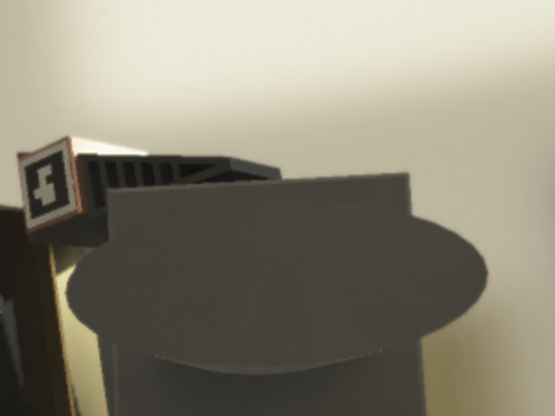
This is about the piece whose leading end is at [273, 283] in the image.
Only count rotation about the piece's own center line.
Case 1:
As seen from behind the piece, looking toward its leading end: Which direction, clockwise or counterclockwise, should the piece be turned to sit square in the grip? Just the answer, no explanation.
Clockwise
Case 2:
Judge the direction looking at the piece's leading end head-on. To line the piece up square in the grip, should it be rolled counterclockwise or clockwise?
Counterclockwise
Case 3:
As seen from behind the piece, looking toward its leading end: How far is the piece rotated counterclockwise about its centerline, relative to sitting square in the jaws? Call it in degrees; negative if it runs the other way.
7.0
